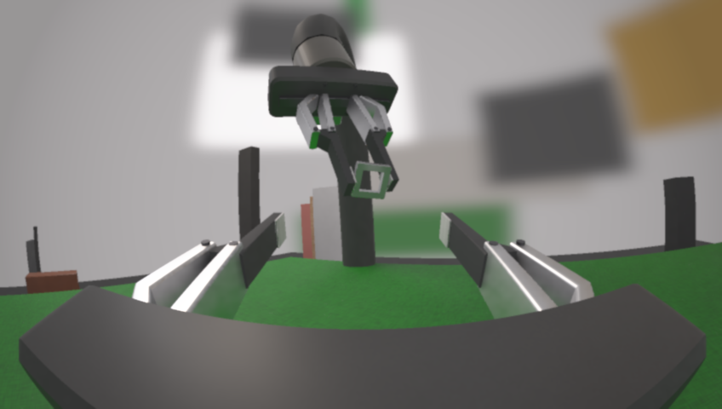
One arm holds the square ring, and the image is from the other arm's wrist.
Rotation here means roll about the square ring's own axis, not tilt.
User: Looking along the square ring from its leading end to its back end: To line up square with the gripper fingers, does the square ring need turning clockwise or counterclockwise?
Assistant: Counterclockwise
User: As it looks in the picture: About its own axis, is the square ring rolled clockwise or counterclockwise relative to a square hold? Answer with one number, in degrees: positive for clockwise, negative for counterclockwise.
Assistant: 7
